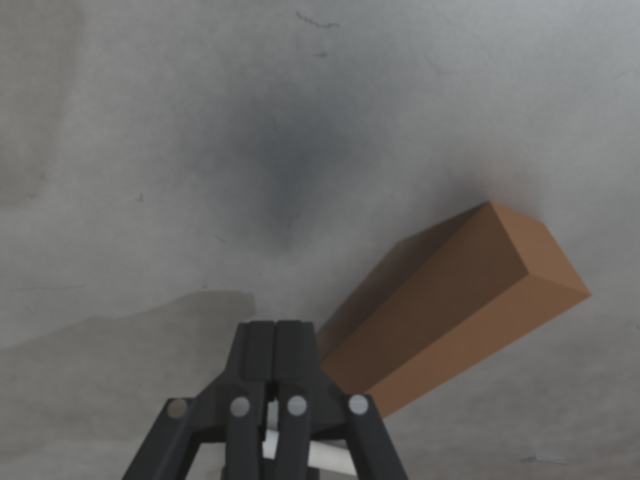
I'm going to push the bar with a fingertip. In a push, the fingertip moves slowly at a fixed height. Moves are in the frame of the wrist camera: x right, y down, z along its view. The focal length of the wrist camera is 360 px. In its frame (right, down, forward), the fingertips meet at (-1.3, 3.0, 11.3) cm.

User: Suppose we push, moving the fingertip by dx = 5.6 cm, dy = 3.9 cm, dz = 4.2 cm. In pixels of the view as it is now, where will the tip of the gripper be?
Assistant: (420, 398)

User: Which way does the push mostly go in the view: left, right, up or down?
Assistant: right

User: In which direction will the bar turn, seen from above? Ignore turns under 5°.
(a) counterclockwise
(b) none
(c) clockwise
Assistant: a

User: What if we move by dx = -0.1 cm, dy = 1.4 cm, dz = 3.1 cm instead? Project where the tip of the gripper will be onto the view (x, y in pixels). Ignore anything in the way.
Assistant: (283, 350)

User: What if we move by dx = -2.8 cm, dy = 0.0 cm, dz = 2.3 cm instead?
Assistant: (210, 318)

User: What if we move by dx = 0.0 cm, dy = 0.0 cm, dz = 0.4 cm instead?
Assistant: (278, 331)

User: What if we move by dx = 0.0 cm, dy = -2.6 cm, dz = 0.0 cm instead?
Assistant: (277, 252)
